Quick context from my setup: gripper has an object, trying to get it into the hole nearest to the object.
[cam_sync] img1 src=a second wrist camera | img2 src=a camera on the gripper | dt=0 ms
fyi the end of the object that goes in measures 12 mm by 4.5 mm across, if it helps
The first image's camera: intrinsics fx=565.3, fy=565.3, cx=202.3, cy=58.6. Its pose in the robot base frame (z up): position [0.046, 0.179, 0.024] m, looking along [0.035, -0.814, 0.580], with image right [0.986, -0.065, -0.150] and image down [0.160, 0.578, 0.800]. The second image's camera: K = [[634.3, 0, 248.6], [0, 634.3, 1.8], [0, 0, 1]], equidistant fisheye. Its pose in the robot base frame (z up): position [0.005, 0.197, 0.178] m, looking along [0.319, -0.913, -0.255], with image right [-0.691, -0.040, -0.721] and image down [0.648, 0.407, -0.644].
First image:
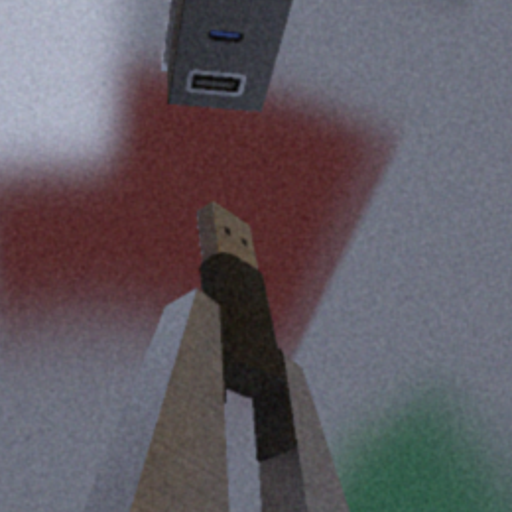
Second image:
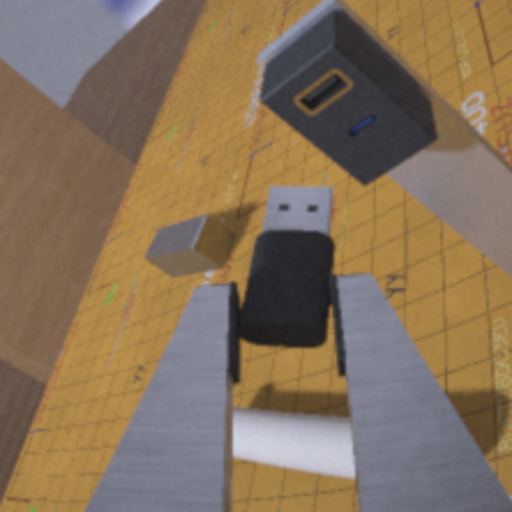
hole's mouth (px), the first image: [215, 83]
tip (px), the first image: [223, 218]
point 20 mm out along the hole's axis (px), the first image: [221, 138]
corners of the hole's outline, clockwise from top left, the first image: [193, 73], [241, 77], [238, 92], [190, 88]
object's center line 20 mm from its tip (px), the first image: [237, 311]
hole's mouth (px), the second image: [323, 92]
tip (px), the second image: [301, 193]
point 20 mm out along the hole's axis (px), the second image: [321, 147]
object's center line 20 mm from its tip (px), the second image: [290, 277]
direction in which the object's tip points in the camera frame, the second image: [0.16, -0.51, 0.85]
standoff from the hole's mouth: 38.0 mm
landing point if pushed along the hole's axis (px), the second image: [309, 80]
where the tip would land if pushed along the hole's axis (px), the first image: [212, 97]
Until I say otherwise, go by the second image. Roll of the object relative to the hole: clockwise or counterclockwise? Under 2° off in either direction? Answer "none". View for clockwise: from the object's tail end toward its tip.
clockwise
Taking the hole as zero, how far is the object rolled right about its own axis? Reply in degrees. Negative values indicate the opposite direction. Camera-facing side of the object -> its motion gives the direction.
40.2
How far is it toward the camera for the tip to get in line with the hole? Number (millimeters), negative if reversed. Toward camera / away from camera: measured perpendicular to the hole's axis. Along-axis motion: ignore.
-3.5
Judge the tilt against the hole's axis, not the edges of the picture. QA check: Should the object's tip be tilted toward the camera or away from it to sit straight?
The tip should be tilted 2.2° away from the camera.
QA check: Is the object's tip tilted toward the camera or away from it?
The tip is tilted 2.2° toward the camera.
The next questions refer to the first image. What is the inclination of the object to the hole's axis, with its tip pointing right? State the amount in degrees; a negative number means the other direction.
-3.1
